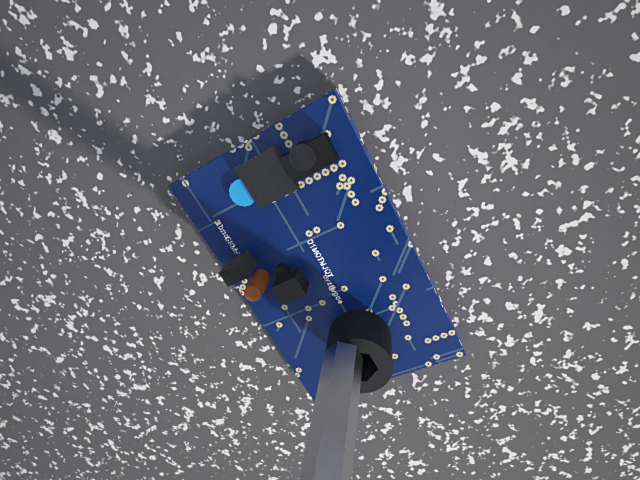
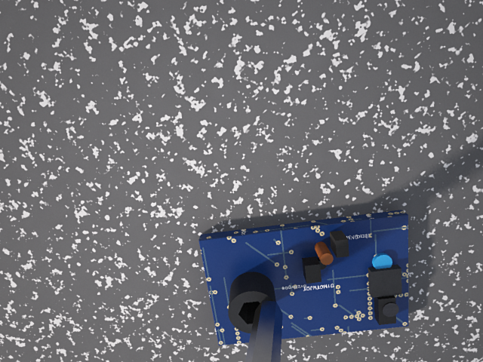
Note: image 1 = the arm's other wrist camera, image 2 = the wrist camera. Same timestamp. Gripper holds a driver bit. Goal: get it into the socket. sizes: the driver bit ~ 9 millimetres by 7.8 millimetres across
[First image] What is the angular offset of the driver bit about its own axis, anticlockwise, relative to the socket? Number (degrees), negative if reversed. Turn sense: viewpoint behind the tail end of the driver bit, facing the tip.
-8
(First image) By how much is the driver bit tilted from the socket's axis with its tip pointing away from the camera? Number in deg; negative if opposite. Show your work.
If it were straight, the driver bit would be seen about 40° from end-on
It's seen about 50° from end-on
Its tail end leans 50 - 40 = 10° further from the camera, so its tip points nearer to the camera
=> -10
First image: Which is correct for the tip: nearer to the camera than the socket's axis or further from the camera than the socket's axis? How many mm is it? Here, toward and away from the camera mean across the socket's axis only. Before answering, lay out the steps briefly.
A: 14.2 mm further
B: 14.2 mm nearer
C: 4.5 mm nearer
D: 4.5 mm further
The first image: tip at (344, 352), socket at (357, 366)
The second image: tip at (269, 310), socket at (252, 312)
Let g be the gap along the axis, d the offset away from the first image's camera, and s the offset to the right in the first image
s ≈ -3.5 mm
In the first image it looks -2.9 mm out along the axis: 0.66 g + 0.75 d + 0.02 s = -2.9
In the second image it looks -0.5 mm out along the axis: 0.62 g - 0.33 d + 0.71 s = -0.5
Solving: g = 0.8 mm, d = -4.5 mm
=> C
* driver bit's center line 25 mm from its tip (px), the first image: (328, 460)
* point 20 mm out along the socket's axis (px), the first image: (352, 438)
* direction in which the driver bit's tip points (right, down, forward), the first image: [0.17, -0.55, 0.82]
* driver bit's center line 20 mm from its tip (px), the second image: (263, 354)
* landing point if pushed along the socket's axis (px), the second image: (268, 309)
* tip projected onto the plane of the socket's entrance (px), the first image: (344, 350)
